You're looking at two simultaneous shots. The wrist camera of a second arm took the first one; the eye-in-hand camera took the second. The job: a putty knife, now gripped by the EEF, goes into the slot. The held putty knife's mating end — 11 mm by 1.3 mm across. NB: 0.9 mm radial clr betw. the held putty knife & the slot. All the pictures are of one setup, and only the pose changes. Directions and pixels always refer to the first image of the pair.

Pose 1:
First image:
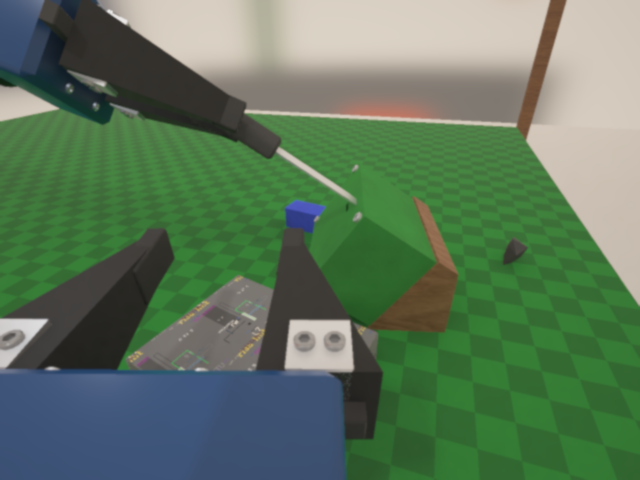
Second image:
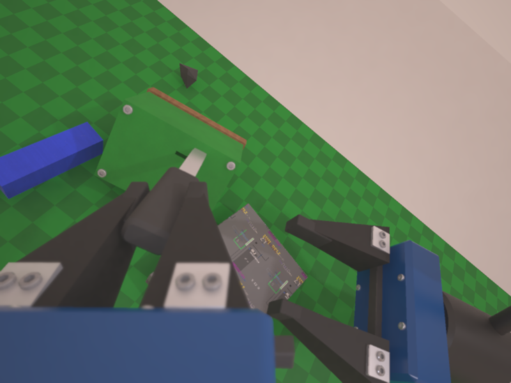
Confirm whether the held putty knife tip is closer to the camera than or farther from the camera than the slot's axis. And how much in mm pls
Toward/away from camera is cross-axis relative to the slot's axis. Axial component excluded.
13.5 mm closer
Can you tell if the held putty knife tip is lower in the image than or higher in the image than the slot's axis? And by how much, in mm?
6.5 mm higher
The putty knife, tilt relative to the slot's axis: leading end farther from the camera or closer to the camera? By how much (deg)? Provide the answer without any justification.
0°
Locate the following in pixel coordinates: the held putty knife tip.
(356, 202)
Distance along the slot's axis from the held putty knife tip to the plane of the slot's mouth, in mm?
0.1 mm

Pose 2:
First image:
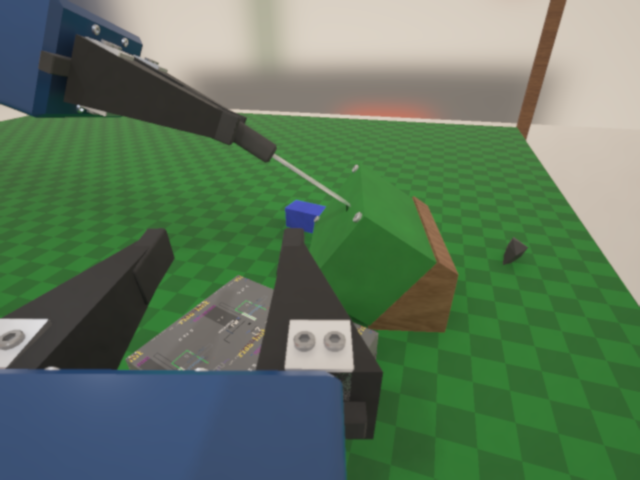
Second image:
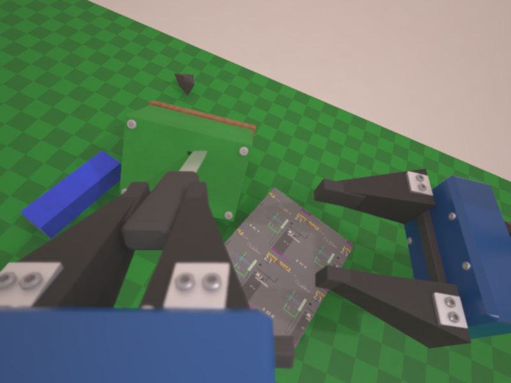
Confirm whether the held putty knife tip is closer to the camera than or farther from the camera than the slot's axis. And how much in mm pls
4.8 mm closer
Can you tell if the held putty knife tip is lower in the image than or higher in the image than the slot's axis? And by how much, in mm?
2.4 mm higher
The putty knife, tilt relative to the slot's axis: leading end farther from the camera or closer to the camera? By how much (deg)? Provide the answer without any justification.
0°
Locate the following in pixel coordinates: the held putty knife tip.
(350, 205)
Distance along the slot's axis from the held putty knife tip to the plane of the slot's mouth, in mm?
0.3 mm

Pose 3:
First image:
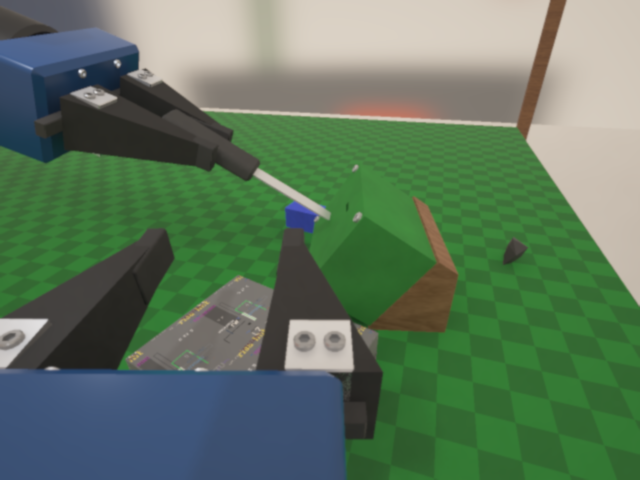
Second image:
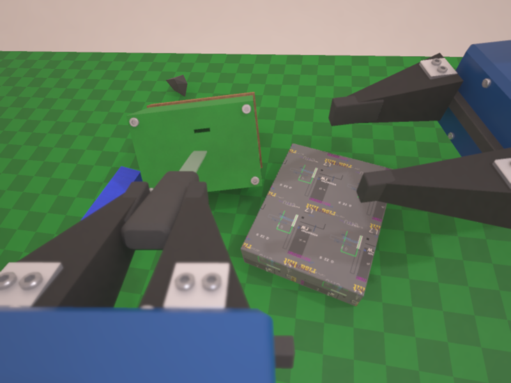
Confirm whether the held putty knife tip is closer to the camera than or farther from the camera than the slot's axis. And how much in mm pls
8.6 mm farther
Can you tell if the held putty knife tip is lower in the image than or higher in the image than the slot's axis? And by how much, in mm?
12.7 mm lower
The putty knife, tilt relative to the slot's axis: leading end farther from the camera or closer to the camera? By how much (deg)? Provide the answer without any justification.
2° closer
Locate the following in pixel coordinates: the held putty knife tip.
(329, 216)
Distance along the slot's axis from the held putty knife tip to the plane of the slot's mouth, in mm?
5.0 mm

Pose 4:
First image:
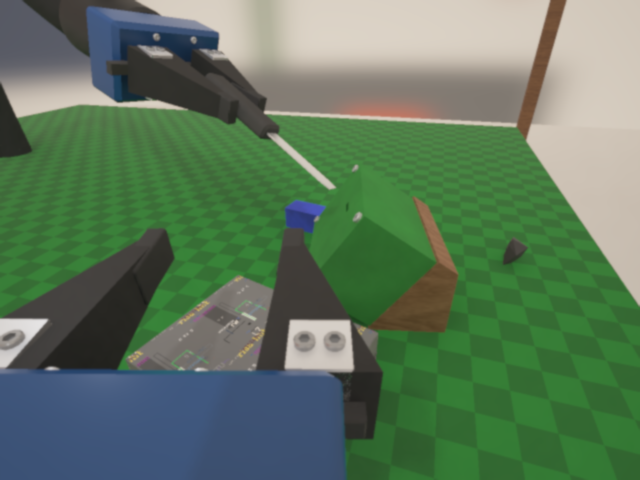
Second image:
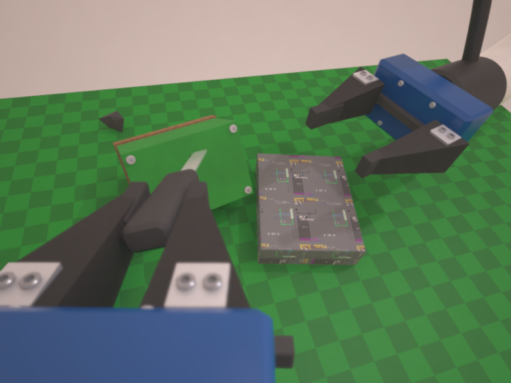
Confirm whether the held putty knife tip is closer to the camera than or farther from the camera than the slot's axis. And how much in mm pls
1.8 mm closer
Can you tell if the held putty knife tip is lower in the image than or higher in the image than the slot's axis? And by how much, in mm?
5.4 mm higher
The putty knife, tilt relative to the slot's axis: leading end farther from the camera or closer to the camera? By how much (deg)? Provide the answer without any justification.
26° closer
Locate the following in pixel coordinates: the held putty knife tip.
(332, 188)
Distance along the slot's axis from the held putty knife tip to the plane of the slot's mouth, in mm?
16.5 mm

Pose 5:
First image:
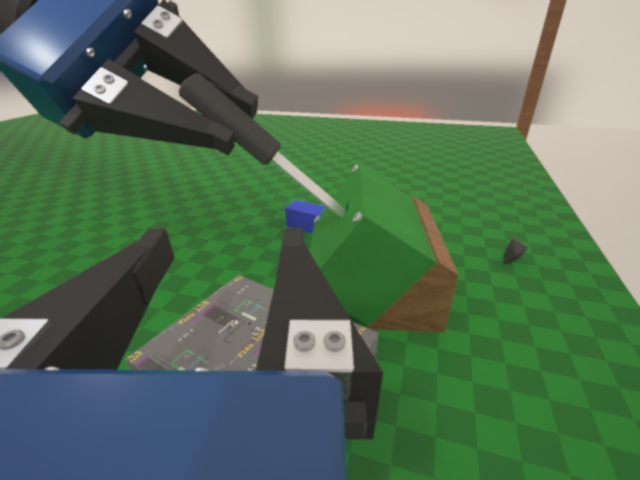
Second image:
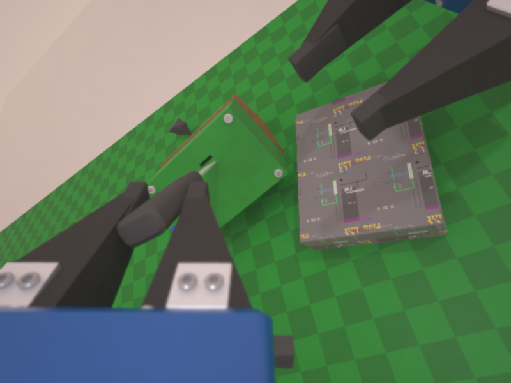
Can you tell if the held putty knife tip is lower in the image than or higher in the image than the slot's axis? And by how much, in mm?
5.3 mm lower
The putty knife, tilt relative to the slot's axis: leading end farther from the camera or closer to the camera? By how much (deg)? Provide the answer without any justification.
3° farther
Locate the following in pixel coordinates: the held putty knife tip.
(342, 213)
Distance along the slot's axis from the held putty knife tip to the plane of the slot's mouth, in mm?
0.3 mm
